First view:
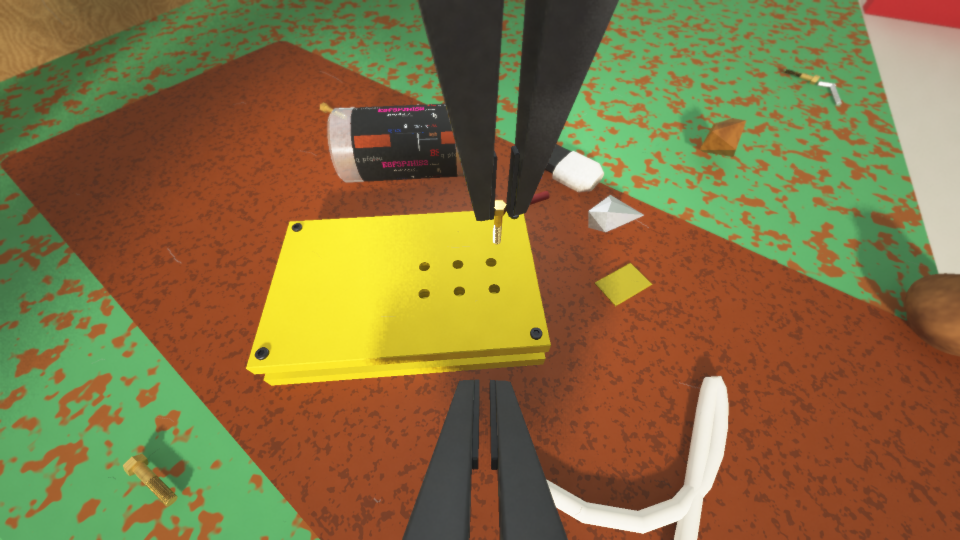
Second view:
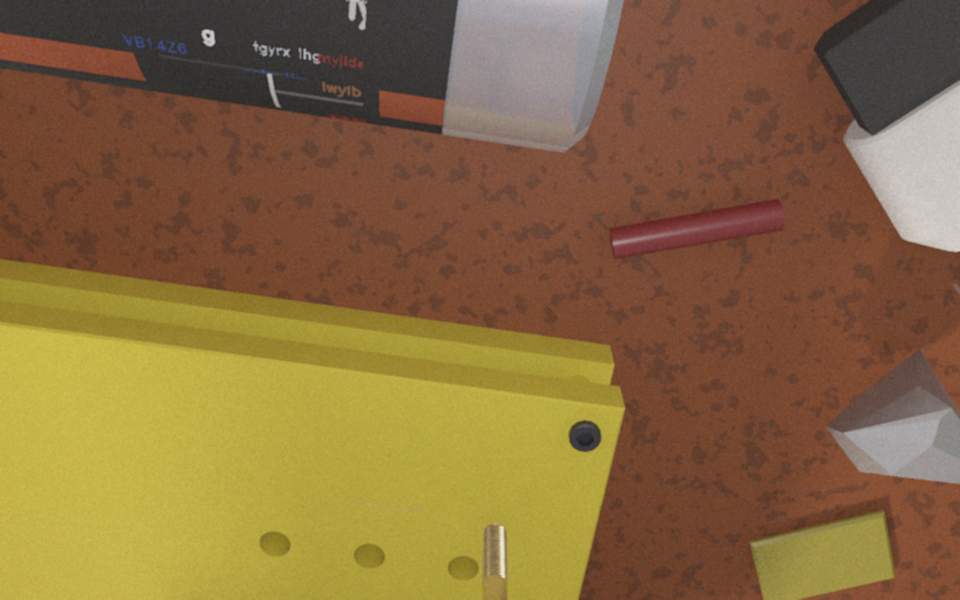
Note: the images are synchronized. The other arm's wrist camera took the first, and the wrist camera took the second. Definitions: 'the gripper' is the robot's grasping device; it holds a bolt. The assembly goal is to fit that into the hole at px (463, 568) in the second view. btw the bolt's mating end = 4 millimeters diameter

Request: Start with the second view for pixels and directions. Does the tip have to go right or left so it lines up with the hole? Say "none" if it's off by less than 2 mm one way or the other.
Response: Left
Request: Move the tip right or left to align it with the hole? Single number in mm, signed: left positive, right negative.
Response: 5.2
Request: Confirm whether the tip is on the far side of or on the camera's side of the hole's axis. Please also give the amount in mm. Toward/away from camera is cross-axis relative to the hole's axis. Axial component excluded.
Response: 10.0 mm to the camera's side
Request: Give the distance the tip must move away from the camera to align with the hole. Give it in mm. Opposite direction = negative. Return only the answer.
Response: 10.0
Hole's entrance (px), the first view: (491, 262)
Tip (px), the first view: (496, 241)
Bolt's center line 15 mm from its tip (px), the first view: (498, 221)
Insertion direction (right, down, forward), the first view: [0.00, 0.58, 0.81]
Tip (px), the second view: (494, 532)
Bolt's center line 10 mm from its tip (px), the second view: (495, 571)
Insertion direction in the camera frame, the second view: [0.02, -0.41, 0.91]
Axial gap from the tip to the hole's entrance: 2.8 mm
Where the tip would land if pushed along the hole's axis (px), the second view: (494, 521)
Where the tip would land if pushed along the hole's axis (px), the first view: (496, 245)
